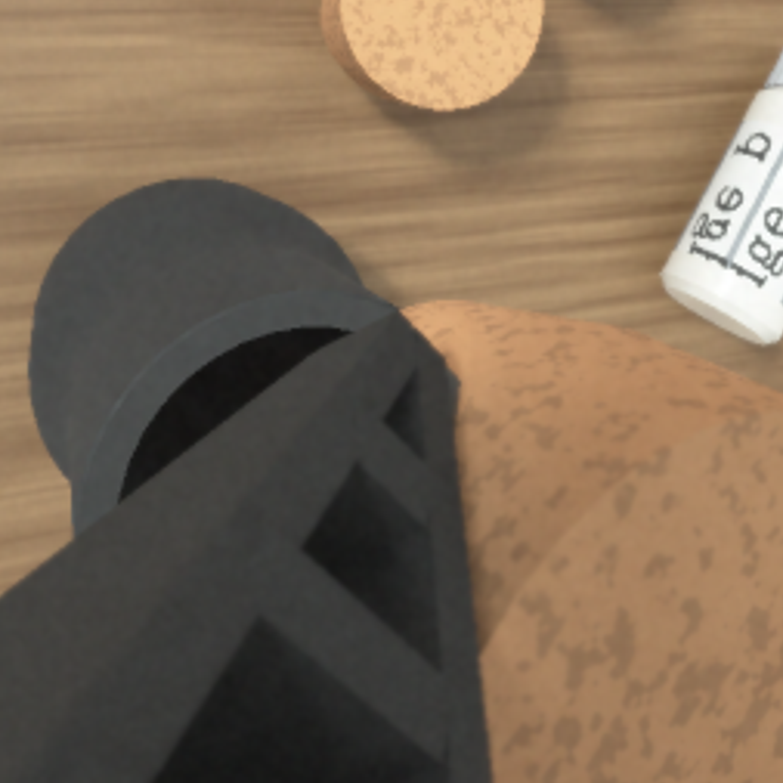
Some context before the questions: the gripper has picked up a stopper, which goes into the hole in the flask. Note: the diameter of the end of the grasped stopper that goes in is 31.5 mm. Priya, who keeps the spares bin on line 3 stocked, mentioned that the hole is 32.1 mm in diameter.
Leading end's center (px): (429, 456)
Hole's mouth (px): (300, 500)
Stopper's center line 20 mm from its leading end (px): (566, 586)
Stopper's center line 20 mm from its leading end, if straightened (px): (529, 550)
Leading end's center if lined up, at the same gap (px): (364, 604)
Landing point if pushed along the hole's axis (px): (353, 385)

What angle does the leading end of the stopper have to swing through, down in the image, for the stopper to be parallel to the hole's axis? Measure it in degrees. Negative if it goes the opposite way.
8

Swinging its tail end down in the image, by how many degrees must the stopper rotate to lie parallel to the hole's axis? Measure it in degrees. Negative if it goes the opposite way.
-8

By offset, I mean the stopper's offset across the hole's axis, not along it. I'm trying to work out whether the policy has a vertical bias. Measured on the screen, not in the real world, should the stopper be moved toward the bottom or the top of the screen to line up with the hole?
Bottom

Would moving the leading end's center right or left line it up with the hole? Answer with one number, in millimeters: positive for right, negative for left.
-5

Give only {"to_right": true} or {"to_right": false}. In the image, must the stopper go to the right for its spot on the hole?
{"to_right": false}

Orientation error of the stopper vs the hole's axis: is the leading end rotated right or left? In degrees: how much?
7° left
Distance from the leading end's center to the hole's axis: 11 mm
